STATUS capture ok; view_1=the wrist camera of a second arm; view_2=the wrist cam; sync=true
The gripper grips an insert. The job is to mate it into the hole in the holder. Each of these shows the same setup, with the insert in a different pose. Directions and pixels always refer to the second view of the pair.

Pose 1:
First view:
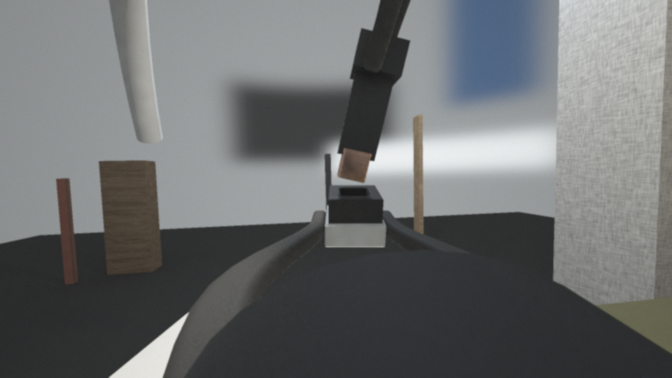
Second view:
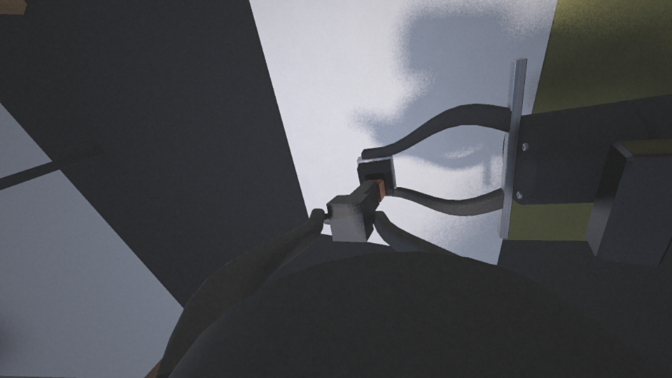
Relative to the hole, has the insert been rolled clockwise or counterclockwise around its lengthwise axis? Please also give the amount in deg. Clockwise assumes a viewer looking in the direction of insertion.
1° counterclockwise
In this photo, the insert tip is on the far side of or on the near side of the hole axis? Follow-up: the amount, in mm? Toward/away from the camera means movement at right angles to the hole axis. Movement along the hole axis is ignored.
1.9 mm to the far side
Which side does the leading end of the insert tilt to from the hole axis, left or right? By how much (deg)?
12° right
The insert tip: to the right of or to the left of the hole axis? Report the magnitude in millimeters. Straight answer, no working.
0.9 mm right
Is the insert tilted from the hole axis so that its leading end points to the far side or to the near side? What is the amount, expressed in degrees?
10° to the far side

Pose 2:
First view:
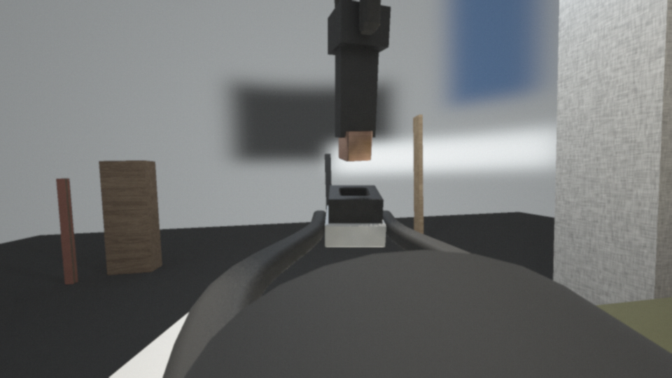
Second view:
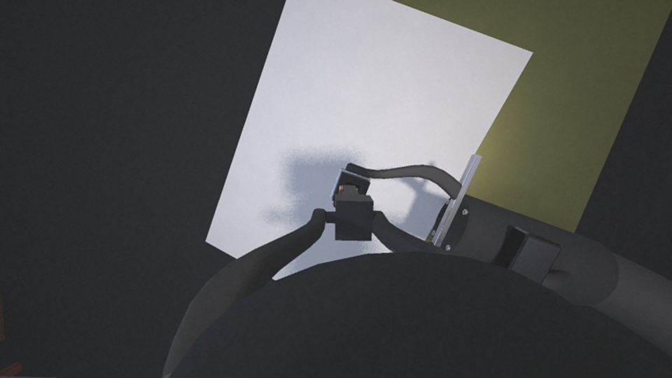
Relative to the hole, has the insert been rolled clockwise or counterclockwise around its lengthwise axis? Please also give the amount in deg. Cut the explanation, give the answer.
18° counterclockwise
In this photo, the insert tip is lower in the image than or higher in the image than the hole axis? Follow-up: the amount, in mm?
1.8 mm higher
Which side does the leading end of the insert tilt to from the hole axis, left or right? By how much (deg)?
1° right
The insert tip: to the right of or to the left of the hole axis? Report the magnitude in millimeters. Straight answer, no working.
4.2 mm left
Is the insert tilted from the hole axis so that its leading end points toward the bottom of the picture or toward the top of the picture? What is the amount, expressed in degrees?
0°

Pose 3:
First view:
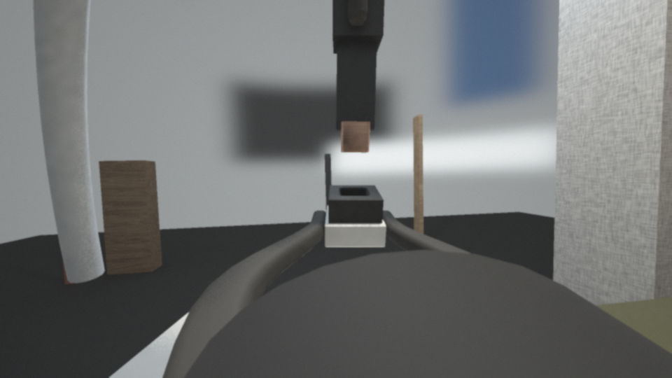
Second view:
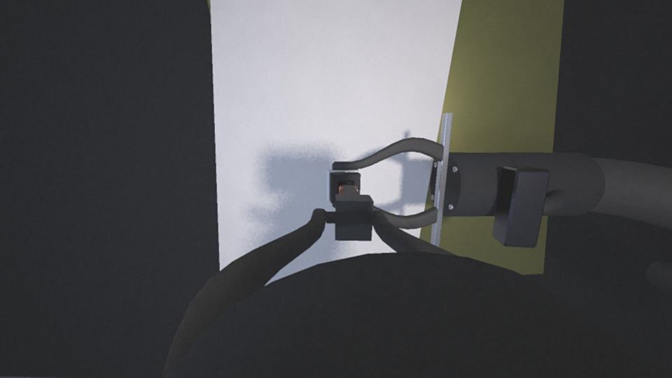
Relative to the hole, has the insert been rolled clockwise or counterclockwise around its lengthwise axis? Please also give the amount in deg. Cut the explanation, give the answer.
1° clockwise
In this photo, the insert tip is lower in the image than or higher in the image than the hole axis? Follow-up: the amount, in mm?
0.0 mm
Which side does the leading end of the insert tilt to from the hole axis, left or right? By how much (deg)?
8° right
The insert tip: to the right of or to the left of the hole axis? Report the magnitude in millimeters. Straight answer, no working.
2.3 mm left
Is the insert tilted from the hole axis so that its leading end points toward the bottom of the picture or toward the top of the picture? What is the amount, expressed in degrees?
0°

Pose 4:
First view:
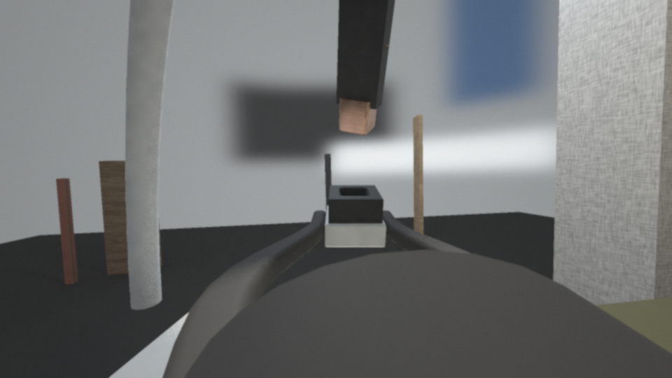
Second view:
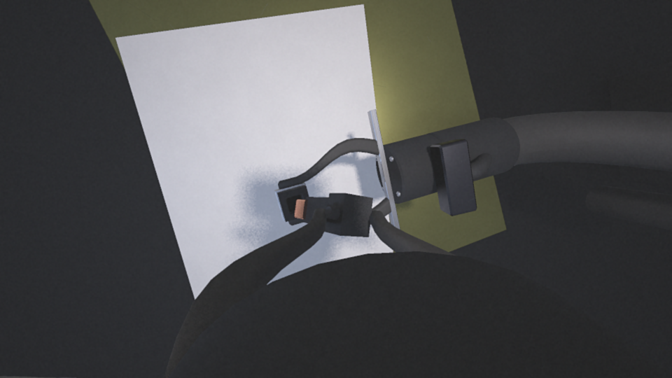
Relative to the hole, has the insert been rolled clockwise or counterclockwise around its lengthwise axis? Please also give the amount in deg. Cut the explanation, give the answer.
25° clockwise
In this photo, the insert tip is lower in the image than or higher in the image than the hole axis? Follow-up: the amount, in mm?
1.1 mm higher
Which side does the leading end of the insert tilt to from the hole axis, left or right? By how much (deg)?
17° left
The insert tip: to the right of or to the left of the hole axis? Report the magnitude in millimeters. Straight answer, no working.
1.4 mm right
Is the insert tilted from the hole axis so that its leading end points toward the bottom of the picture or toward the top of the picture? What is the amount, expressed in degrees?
6° down

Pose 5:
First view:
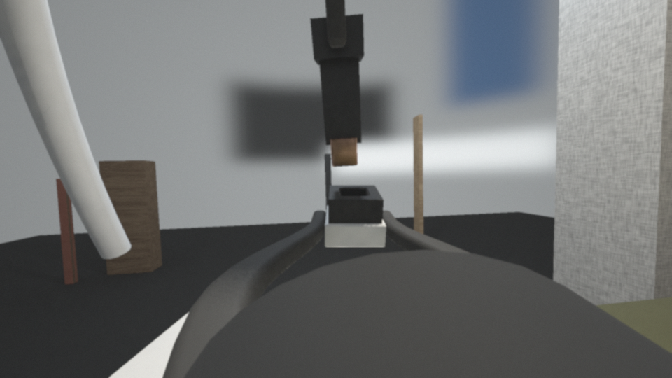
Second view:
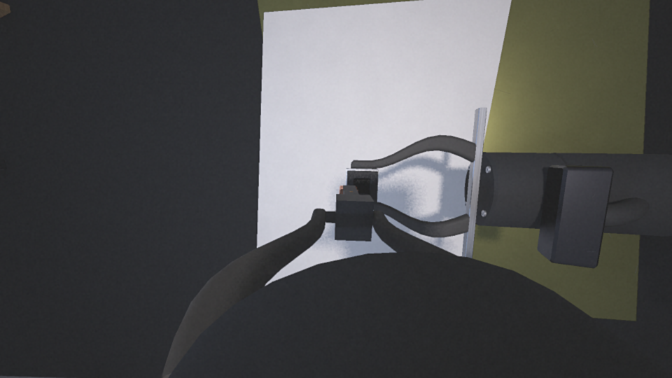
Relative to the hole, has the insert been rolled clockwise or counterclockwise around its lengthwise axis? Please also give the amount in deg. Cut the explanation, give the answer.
1° clockwise
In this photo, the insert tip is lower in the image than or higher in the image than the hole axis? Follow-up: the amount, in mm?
4.1 mm lower
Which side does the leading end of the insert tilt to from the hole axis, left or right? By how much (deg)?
4° left
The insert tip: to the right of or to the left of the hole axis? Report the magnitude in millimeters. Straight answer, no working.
11.8 mm left
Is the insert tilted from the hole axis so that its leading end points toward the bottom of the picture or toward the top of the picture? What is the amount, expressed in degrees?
4° up
